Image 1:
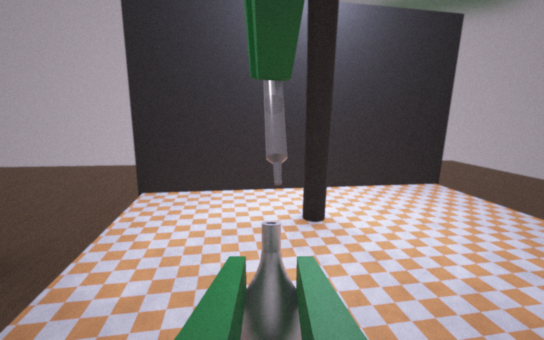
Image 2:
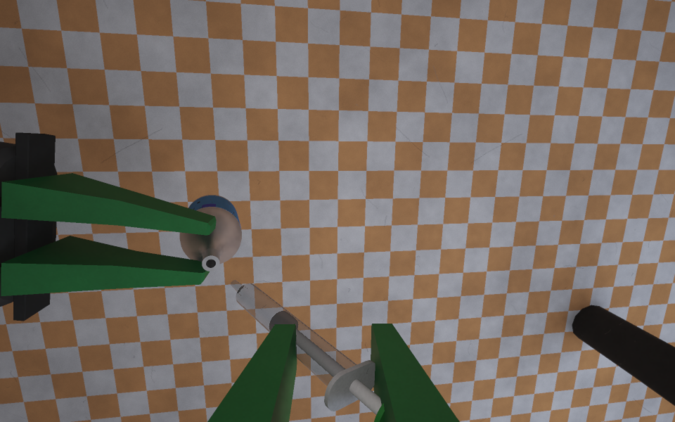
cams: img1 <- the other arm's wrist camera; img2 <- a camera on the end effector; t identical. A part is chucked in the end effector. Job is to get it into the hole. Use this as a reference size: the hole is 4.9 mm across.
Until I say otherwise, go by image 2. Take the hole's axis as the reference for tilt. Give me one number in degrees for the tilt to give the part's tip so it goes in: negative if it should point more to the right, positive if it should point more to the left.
-21.2°

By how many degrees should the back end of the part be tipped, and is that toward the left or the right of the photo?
21.2°, toward the left.

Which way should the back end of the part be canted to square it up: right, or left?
It should be canted left.

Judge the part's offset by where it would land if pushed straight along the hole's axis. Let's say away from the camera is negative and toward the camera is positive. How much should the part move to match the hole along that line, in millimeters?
+5 mm

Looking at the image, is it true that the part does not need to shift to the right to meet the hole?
Yes

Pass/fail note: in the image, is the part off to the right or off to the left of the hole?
Off to the right
